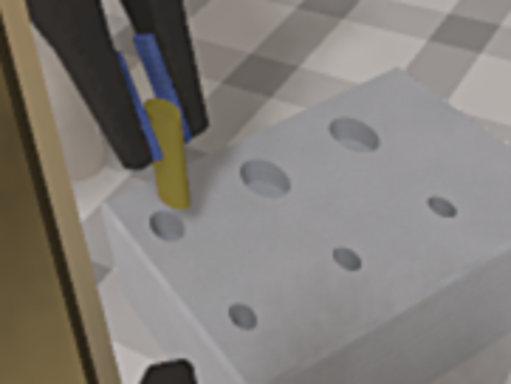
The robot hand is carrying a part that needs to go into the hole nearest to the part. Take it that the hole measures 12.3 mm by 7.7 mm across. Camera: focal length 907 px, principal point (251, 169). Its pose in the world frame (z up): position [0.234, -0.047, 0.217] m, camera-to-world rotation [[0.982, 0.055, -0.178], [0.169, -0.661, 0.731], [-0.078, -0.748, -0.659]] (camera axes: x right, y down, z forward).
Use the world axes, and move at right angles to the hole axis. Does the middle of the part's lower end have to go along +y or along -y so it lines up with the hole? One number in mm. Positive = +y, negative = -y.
-1.3
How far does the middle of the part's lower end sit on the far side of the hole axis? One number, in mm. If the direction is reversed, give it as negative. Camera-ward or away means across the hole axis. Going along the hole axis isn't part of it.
0.2
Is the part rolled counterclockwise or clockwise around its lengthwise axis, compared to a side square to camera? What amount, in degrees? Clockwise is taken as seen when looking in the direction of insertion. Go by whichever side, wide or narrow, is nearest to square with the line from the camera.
33° counterclockwise
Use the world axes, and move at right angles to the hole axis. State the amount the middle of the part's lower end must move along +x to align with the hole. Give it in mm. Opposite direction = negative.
-2.6
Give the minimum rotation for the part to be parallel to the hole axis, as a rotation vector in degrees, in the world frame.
[2, -2, 0]
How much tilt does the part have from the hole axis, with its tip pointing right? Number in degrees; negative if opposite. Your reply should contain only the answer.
-2
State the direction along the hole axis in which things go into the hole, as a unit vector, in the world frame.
[0.00, 0.00, -1.00]
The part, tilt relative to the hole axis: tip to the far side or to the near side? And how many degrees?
1° to the near side
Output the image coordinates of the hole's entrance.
(167, 225)
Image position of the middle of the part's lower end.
(173, 197)
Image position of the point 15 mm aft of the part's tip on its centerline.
(167, 148)
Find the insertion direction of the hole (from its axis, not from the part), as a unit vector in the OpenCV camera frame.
[0.08, 0.75, 0.66]
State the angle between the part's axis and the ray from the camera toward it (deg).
49
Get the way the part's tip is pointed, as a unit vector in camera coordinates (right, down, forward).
[0.05, 0.76, 0.64]
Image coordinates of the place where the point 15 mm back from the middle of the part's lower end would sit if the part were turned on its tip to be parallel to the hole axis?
(165, 149)
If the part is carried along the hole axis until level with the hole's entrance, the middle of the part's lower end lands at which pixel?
(178, 223)
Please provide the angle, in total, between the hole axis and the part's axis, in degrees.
2
